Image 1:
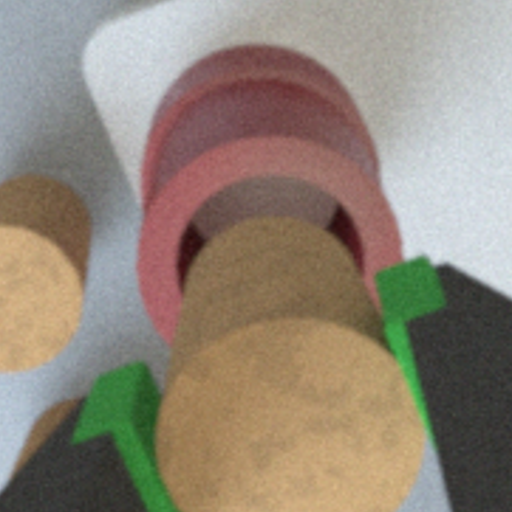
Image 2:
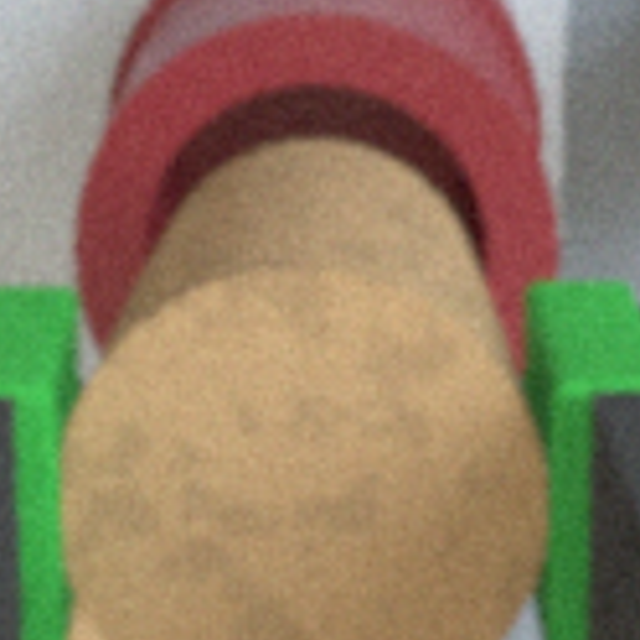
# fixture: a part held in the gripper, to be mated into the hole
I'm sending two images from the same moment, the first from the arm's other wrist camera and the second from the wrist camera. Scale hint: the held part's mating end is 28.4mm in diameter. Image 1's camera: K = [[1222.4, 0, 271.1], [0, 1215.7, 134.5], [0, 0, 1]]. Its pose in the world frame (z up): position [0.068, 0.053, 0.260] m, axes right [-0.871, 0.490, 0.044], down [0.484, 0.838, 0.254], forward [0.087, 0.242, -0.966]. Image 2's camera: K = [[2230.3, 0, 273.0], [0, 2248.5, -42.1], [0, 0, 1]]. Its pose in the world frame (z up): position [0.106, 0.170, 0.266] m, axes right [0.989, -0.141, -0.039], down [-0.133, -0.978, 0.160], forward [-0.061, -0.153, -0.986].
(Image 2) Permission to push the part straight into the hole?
Yes. It's lined up and straight, so push it straight in.
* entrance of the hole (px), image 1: (270, 265)
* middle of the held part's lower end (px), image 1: (273, 300)
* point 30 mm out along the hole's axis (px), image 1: (280, 346)
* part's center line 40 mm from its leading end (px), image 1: (290, 436)
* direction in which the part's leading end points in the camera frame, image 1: [-0.05, -0.26, 0.97]
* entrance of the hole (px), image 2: (315, 253)
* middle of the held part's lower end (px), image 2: (315, 299)
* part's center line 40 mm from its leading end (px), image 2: (301, 499)
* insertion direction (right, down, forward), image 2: [0.04, -0.16, 0.99]
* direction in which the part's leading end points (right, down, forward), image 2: [0.04, -0.16, 0.99]
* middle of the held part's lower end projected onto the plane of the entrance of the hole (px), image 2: (318, 250)
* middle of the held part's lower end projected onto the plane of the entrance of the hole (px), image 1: (269, 267)
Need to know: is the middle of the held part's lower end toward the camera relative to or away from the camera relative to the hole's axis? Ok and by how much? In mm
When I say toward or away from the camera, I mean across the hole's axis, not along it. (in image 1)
away, 0.3 mm
